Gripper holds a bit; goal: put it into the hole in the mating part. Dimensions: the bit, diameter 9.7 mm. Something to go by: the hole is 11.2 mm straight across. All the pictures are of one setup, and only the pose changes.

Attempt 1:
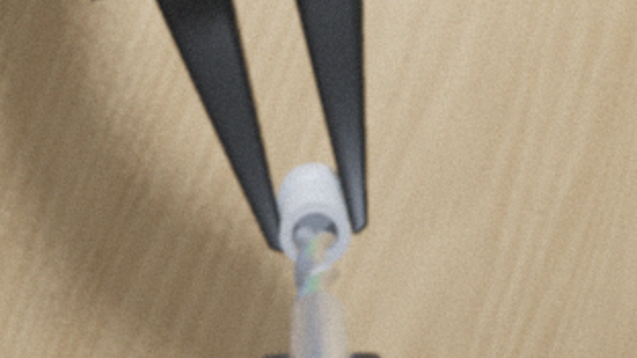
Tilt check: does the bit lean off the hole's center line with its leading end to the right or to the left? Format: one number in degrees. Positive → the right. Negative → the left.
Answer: 0.0
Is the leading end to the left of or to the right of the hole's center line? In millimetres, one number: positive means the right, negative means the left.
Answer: 0.0
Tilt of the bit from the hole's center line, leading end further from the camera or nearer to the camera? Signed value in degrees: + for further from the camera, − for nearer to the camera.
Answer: 0.0
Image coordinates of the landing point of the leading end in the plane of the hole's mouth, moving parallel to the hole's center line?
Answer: [315, 234]
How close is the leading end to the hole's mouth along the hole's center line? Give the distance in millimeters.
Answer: 2.4 mm

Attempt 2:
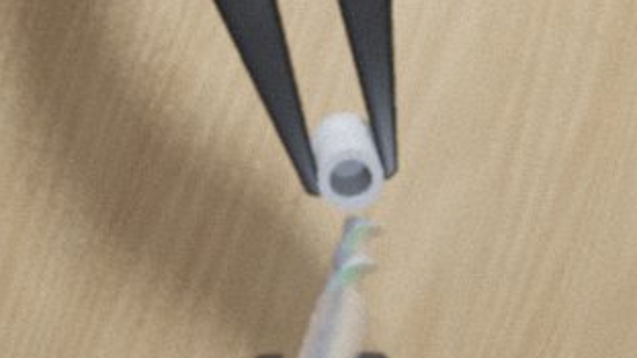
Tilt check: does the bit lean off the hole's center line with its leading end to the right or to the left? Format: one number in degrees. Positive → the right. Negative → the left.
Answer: 8.0
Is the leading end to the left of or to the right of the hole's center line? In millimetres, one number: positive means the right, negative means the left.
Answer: 1.0
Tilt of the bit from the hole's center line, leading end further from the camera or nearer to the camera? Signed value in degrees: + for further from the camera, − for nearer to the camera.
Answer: 2.5
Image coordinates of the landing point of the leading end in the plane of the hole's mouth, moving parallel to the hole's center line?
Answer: [358, 198]
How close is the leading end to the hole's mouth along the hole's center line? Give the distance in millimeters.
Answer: 21.7 mm

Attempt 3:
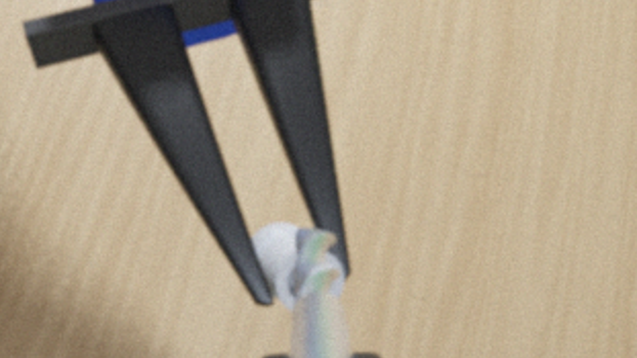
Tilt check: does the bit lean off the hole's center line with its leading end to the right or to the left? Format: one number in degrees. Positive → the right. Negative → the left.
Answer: 12.9
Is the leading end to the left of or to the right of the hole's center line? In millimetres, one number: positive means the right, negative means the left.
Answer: 0.4
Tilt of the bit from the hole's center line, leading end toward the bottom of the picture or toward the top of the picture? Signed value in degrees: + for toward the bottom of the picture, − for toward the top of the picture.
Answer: -8.4
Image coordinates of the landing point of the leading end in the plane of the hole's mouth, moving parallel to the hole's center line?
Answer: [312, 235]
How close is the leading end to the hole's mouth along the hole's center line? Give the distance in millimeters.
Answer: 3.2 mm
